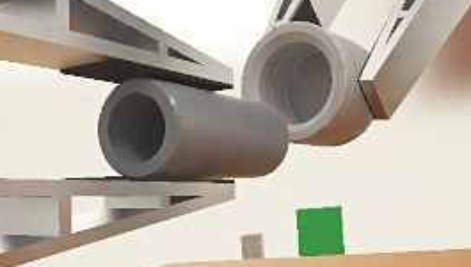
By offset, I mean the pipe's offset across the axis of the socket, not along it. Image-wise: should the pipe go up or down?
Up
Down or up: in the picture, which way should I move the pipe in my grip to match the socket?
up
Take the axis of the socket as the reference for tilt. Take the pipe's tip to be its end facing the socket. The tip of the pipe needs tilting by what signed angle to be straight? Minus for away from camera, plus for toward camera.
+5.8°
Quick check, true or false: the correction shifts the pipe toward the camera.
True
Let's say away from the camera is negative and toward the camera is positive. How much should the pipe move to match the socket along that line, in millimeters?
+6.3 mm
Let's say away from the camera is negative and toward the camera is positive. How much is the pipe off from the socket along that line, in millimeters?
-6.3 mm
